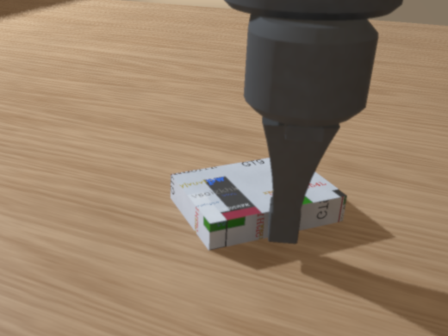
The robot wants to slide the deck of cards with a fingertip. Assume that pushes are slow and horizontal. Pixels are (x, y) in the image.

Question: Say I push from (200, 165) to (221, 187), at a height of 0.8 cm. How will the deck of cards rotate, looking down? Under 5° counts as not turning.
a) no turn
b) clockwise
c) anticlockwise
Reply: c
